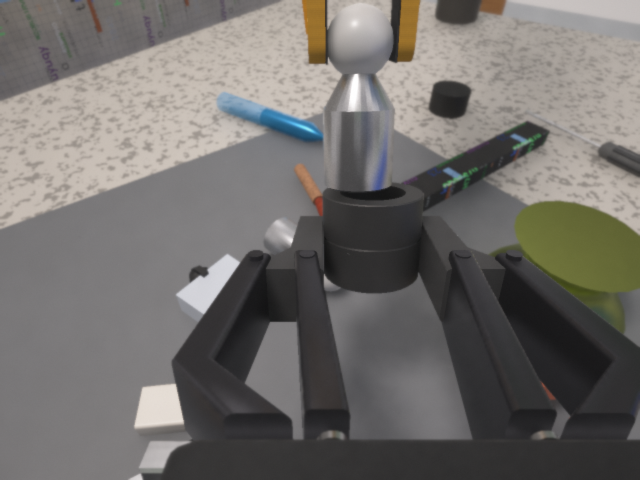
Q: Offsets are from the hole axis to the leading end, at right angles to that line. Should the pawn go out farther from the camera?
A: Yes

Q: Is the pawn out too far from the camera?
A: No

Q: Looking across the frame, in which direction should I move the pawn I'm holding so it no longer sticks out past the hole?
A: To the right.
